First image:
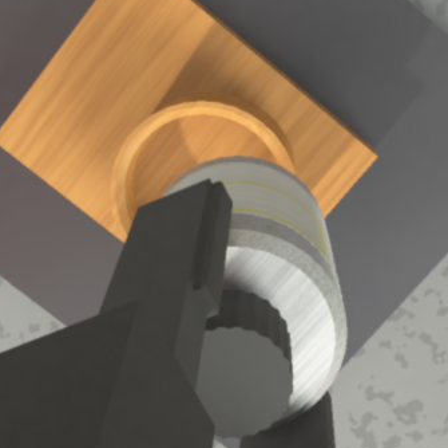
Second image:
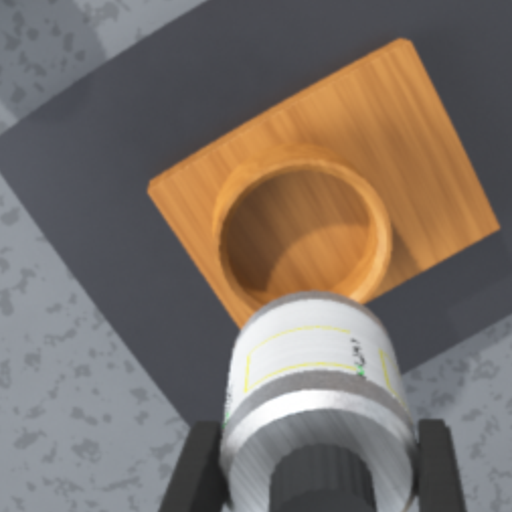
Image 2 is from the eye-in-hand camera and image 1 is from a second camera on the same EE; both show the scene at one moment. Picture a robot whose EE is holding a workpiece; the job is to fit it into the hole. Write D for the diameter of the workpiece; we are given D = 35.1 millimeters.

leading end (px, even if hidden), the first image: (238, 237)
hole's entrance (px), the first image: (203, 196)
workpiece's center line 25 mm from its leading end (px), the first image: (235, 289)
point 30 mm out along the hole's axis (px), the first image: (188, 227)
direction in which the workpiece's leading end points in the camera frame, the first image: [-0.01, -0.32, 0.95]
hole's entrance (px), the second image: (303, 246)
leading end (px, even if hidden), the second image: (313, 360)
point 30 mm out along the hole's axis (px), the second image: (319, 290)
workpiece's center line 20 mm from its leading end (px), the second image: (316, 409)
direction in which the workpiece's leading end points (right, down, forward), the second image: [-0.07, -0.47, 0.88]
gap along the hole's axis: 42.1 mm
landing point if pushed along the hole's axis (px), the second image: (292, 287)
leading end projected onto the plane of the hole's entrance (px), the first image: (250, 191)

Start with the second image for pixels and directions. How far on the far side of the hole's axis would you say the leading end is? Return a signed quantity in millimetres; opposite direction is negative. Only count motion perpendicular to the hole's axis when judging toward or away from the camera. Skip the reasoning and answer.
+10.1

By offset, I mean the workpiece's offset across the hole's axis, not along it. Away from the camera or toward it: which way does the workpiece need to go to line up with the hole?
toward

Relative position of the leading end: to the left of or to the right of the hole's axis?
left

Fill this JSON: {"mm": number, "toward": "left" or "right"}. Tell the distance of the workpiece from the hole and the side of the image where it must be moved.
{"mm": 6.3, "toward": "right"}

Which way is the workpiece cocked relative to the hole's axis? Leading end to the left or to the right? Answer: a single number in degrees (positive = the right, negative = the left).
+6

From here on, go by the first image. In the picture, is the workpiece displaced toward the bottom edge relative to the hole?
No

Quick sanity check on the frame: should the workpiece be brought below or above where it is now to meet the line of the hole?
Below

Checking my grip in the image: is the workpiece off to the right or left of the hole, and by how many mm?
Right, 11.9 mm

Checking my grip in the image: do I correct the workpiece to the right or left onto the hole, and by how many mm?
Left, 11.9 mm

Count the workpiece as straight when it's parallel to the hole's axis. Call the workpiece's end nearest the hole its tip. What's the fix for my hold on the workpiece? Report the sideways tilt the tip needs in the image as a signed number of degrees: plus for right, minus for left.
3°
